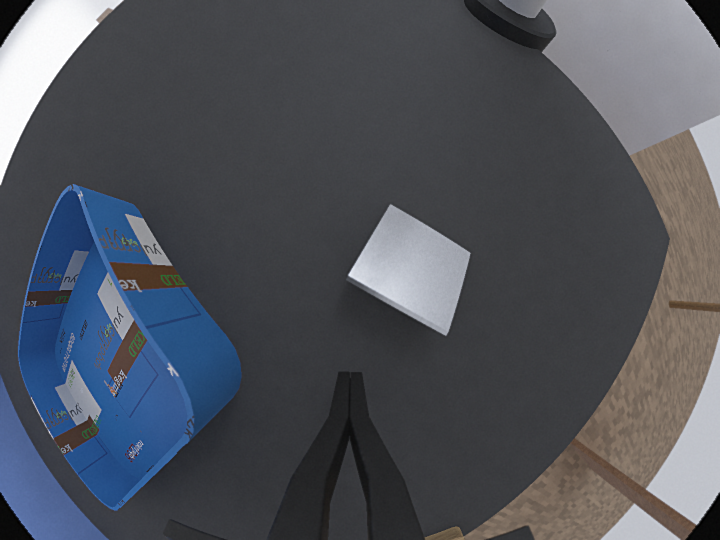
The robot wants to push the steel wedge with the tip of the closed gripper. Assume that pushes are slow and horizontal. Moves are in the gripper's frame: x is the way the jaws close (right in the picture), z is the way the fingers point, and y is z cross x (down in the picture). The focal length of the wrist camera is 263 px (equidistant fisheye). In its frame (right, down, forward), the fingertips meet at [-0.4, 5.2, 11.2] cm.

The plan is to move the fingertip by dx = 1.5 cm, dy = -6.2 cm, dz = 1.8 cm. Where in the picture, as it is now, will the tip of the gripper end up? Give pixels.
[385, 241]

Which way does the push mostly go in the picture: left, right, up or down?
up

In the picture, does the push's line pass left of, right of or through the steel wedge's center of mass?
Left of it

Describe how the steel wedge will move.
It slides, and turns clockwise by about 45° (seen from above).
